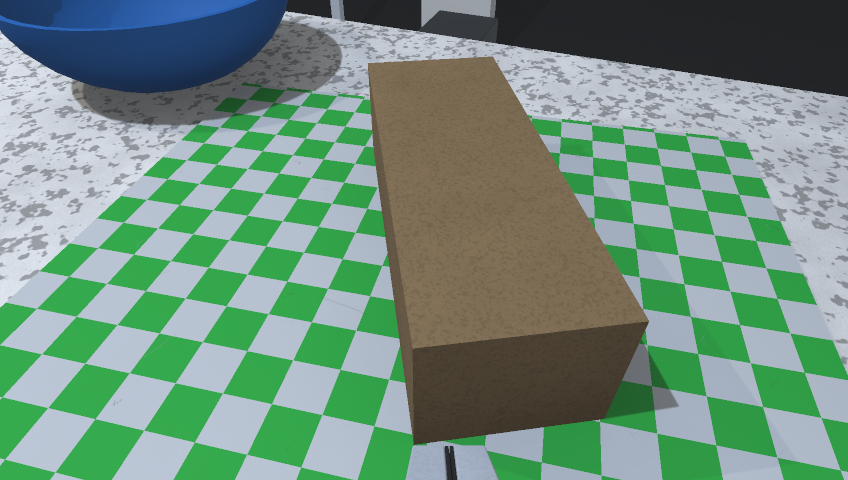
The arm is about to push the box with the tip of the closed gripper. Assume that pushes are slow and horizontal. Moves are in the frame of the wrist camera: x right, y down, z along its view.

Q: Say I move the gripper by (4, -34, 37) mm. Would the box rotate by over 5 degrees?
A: No

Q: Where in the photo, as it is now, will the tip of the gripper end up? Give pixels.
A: (457, 290)

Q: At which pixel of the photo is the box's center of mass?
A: (462, 205)

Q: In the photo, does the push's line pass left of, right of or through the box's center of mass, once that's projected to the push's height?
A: Through it
